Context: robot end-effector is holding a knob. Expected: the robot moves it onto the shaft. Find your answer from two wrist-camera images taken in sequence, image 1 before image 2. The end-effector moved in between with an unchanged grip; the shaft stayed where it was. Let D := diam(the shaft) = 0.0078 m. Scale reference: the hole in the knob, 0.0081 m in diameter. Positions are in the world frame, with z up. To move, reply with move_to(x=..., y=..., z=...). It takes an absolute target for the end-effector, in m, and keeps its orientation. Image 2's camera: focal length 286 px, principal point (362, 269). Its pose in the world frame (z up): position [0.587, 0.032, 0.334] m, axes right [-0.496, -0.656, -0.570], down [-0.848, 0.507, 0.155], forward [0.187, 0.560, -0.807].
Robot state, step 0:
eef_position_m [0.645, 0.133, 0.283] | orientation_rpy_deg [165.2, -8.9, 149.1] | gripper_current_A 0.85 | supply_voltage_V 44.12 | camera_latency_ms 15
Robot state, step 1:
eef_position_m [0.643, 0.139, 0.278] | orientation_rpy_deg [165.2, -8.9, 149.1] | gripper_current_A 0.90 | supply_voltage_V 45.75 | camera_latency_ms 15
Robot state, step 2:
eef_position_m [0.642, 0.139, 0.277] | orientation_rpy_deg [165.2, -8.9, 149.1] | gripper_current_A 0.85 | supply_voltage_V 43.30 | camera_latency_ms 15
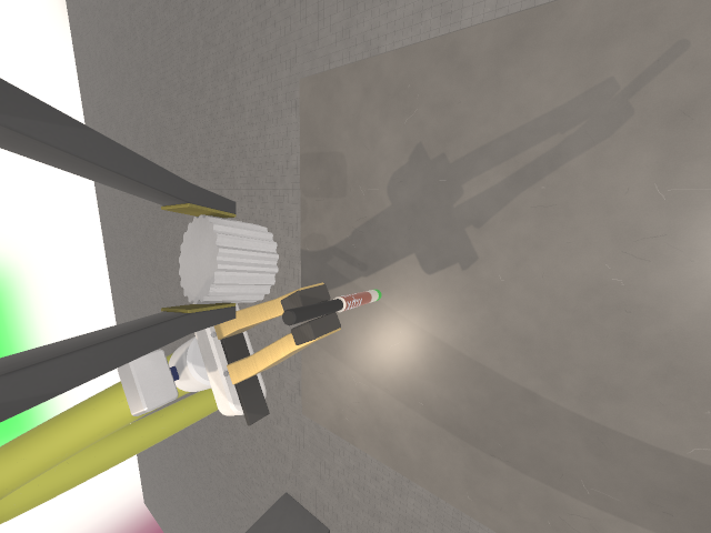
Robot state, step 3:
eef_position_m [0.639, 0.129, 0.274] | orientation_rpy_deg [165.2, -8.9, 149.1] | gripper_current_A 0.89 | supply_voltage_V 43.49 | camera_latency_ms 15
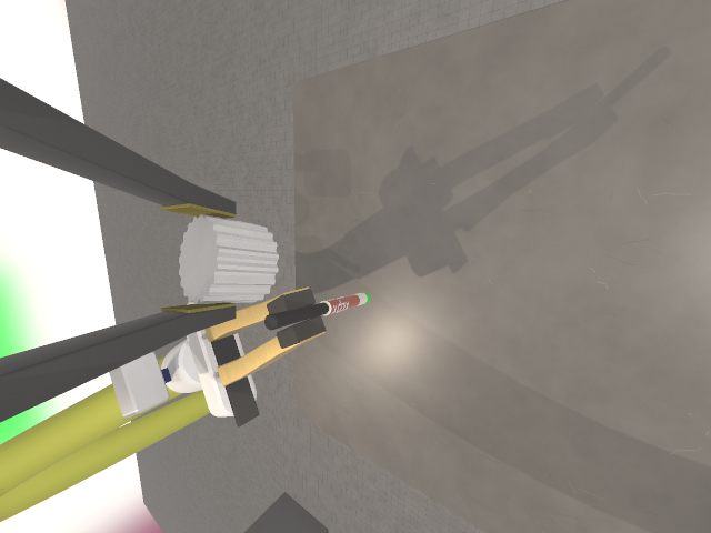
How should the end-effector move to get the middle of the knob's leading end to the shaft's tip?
move_to(x=0.617, y=0.152, z=0.265)
